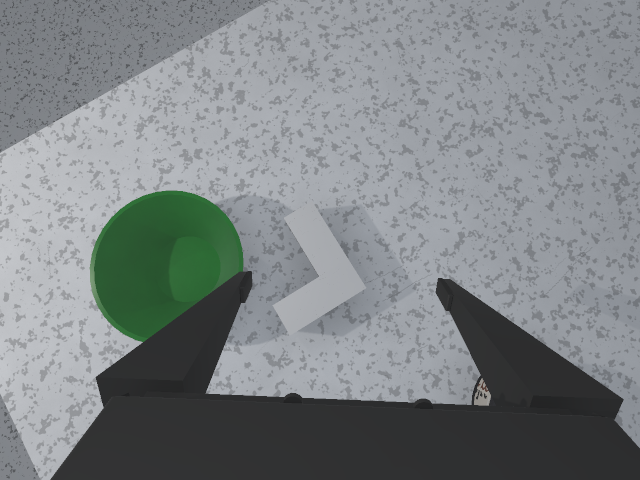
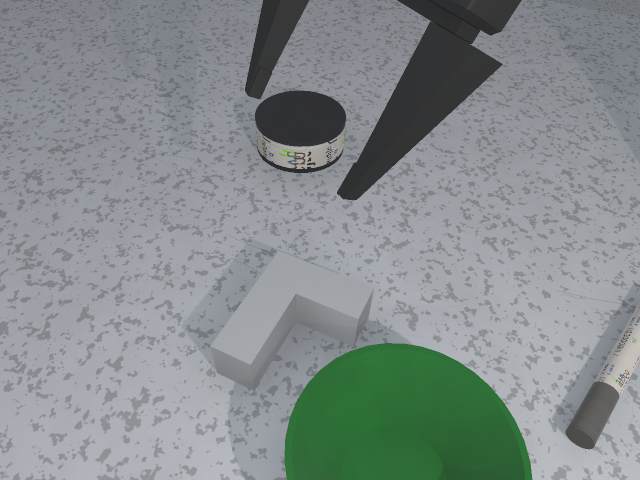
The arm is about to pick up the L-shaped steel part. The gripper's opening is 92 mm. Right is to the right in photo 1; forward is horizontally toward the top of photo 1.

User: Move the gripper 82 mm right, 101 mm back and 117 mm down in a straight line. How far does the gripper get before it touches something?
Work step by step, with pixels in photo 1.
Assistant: Path of the gripper's tip: (344, 281) to (440, 415)
Height above the table: 143 mm to 26 mm
After 159 mm, a finger hits the can at (495, 413).
Answer: About 159 mm
